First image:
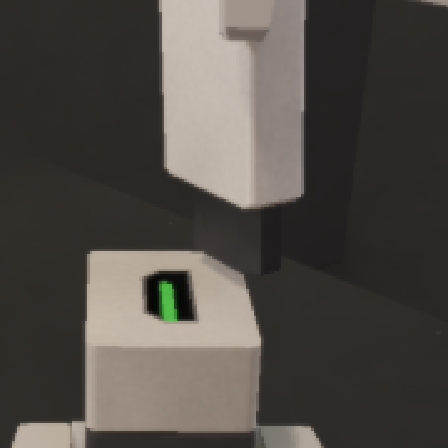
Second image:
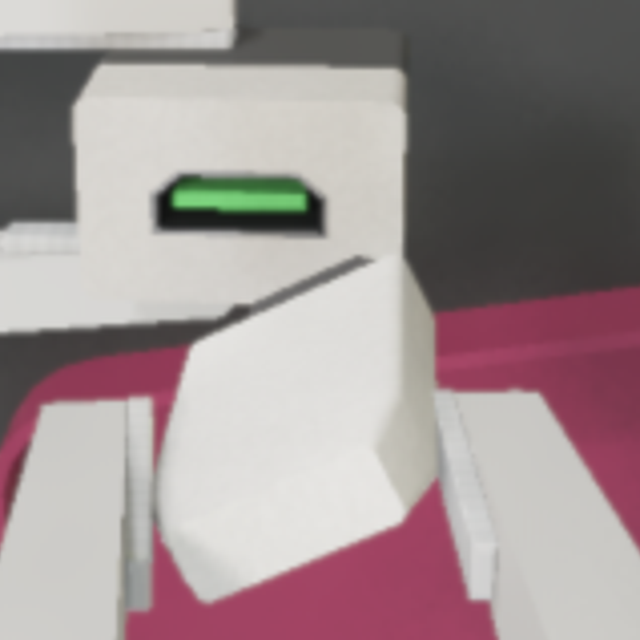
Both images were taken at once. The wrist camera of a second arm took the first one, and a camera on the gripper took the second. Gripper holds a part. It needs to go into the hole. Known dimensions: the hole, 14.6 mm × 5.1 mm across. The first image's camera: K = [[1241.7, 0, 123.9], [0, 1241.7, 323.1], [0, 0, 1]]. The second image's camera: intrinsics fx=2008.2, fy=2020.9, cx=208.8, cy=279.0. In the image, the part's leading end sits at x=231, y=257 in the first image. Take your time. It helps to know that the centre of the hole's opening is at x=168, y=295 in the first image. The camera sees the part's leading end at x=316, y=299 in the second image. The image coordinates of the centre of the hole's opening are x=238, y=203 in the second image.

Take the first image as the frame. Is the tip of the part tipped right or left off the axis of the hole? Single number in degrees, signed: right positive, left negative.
4
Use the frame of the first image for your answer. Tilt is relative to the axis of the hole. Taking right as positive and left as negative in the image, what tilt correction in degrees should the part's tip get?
-4°
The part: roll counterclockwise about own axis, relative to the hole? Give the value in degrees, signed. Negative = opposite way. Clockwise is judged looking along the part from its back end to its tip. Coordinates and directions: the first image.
27
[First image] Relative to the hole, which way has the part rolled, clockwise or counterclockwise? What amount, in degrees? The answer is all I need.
27° counterclockwise
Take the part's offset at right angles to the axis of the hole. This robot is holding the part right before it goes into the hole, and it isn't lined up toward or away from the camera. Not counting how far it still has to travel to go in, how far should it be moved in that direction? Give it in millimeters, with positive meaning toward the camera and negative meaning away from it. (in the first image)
+8 mm
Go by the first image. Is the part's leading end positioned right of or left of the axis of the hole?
right
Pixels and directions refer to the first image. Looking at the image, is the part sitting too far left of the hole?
No
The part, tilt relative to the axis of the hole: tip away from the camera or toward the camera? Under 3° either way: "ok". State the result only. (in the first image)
ok
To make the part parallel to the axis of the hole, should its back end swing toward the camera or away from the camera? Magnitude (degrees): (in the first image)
1° toward
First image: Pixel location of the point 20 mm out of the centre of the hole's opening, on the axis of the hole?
x=174, y=124
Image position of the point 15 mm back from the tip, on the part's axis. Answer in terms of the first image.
x=230, y=134
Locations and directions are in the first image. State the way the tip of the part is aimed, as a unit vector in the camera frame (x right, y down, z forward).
[0.04, 0.92, 0.39]
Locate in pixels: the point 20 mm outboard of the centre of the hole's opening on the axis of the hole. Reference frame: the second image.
x=213, y=293
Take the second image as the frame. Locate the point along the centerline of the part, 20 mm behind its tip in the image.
x=304, y=385
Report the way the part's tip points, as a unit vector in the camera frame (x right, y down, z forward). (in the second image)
[0.10, -0.32, 0.94]
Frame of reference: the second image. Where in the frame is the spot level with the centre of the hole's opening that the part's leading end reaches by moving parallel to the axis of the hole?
x=318, y=290
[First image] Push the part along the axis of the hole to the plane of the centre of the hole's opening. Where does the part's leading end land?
x=230, y=273
